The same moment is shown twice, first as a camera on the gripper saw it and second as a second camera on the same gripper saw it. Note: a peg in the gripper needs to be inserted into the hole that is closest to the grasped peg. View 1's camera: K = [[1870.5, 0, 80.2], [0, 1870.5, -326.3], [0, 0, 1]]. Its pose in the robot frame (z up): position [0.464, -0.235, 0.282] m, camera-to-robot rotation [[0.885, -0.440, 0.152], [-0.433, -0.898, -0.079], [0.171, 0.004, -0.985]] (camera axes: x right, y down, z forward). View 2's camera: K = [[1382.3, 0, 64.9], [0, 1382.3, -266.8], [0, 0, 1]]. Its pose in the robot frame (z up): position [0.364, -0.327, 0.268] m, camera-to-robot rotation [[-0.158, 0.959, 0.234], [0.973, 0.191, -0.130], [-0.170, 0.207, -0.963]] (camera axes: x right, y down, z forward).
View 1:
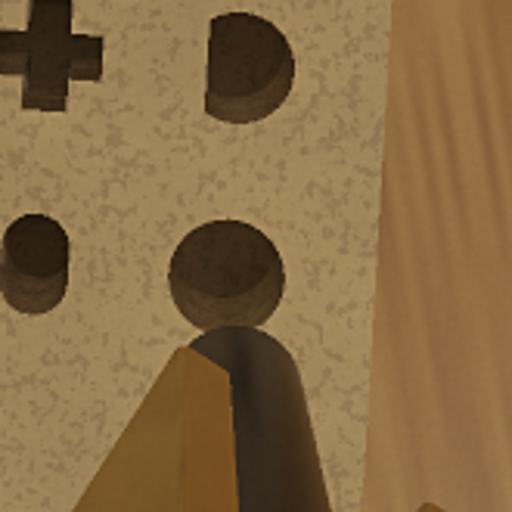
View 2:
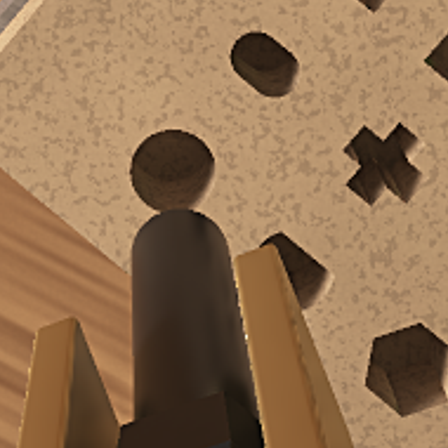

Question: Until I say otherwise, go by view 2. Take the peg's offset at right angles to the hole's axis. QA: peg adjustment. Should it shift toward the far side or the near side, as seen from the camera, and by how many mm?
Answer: Far side, 1.0 mm

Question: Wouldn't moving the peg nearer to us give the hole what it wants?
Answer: No

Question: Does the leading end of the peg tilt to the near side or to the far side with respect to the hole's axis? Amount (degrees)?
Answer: 0°
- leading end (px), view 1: (235, 392)
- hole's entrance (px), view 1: (226, 277)
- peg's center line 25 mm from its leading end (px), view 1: (249, 498)
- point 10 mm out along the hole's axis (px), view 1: (230, 305)
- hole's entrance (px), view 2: (173, 171)
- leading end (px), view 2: (180, 257)
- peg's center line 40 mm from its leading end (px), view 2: (196, 415)
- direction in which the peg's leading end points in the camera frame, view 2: [0.04, -0.05, 1.00]
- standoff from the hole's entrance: 34.4 mm
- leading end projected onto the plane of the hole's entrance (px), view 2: (171, 166)
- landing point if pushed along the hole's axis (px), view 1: (221, 284)
